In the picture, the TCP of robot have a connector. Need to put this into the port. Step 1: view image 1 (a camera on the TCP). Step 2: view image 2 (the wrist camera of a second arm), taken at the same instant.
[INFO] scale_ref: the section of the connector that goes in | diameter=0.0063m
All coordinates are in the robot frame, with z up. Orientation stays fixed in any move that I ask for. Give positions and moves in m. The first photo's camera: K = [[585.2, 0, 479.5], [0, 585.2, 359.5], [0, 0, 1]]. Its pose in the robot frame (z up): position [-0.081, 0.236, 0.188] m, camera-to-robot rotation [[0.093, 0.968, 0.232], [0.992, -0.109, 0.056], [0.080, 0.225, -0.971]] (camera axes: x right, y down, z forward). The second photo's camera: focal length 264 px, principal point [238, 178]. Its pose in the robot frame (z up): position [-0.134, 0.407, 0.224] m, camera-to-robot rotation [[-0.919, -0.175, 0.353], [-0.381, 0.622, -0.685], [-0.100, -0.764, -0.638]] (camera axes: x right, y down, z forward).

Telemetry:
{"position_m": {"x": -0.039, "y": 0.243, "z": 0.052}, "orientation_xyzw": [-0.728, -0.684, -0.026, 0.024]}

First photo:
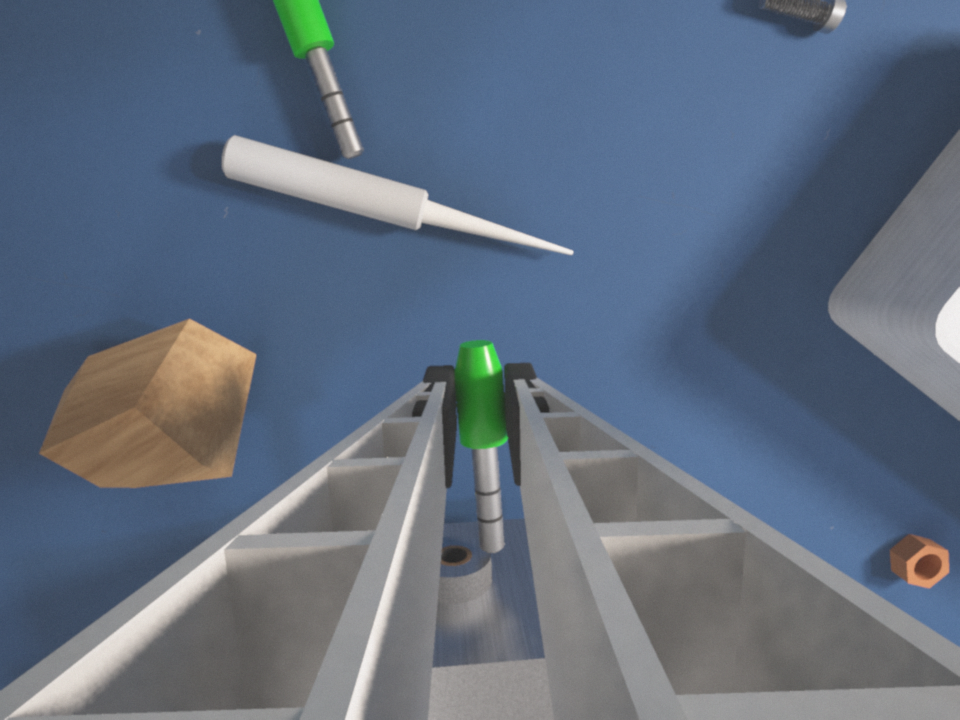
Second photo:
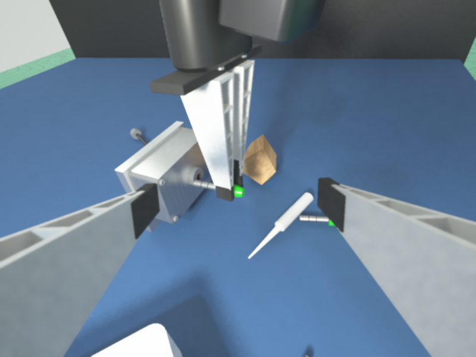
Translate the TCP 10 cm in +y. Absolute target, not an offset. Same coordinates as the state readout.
{"x": -0.039, "y": 0.343, "z": 0.052}
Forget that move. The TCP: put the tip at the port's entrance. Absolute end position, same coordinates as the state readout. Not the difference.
{"x": -0.038, "y": 0.233, "z": 0.051}
